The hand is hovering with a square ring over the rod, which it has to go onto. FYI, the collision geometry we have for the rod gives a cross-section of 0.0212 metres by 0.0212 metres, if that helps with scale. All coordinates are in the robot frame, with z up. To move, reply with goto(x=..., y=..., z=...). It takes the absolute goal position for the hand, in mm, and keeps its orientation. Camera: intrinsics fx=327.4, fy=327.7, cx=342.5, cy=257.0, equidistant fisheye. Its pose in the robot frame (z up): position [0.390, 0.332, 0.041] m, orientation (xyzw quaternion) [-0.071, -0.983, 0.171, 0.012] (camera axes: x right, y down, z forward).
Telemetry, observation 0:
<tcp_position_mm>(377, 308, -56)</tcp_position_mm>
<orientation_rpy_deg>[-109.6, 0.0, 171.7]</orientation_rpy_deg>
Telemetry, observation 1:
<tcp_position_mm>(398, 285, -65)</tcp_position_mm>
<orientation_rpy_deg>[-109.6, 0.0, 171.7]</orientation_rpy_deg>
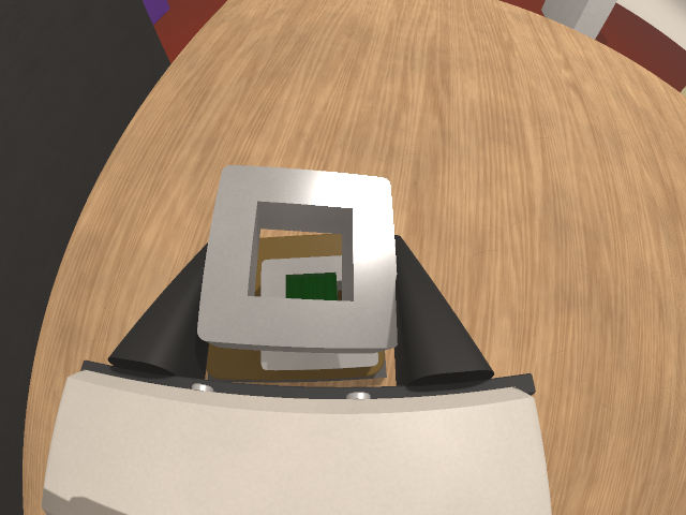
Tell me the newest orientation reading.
[-109.6, 0.0, 171.7]

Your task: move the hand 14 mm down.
goto(x=398, y=285, z=-79)

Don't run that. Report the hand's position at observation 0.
(377, 308, -56)

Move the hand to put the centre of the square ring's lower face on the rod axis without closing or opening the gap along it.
goto(x=396, y=291, z=-65)
